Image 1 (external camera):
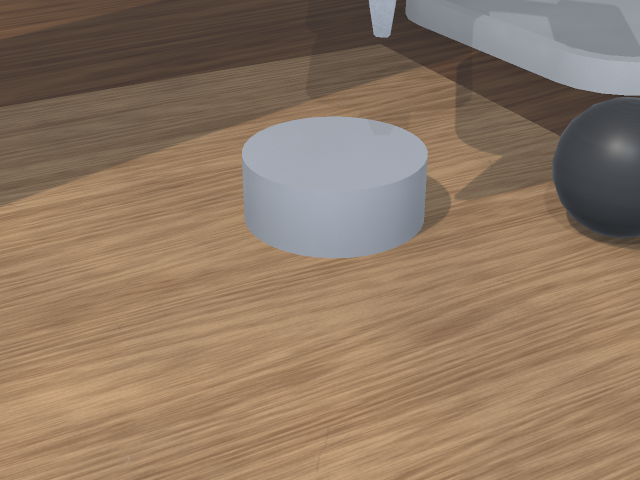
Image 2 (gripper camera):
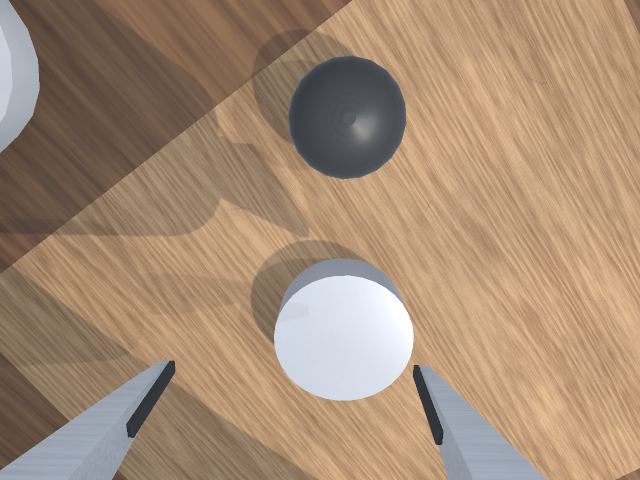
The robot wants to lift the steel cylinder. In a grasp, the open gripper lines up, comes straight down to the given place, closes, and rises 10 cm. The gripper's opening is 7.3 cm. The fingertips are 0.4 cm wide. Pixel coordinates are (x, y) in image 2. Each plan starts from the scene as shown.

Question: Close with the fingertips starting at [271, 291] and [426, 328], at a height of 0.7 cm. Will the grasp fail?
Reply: No.

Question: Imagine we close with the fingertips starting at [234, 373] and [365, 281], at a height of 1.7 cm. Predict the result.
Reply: A finger hits the steel cylinder on the way in.

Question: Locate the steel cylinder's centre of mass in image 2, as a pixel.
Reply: [342, 328]

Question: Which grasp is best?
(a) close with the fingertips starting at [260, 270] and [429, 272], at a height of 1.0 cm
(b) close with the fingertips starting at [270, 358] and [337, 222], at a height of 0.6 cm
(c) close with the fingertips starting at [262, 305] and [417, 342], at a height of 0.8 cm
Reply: (c)

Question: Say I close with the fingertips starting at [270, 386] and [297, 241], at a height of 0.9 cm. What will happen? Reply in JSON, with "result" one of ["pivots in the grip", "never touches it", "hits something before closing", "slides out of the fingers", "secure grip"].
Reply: {"result": "slides out of the fingers"}

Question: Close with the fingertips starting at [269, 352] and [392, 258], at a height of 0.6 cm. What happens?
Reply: It's held firmly, and lifts cleanly.

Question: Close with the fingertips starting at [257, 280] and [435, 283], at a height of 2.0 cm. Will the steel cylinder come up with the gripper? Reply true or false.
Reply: false

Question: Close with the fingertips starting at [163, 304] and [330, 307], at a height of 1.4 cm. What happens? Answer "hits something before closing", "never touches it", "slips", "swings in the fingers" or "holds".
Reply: hits something before closing

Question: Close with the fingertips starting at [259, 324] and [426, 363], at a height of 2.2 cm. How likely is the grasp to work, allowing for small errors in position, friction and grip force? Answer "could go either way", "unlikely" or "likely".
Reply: could go either way
